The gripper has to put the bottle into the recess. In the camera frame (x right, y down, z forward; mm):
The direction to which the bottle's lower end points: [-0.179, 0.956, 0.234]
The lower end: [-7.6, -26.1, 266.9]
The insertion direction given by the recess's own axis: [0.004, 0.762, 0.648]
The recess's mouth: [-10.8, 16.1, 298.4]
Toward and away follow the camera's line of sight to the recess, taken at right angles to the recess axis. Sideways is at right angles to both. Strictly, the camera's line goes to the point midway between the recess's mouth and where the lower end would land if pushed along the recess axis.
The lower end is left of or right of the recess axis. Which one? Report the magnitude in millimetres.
3.5 mm right

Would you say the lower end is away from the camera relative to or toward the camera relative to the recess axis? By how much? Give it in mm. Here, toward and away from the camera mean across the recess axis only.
3.2 mm away

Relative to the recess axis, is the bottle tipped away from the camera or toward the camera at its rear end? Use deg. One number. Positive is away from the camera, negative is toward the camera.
26

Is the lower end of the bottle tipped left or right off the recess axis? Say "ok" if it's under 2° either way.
left
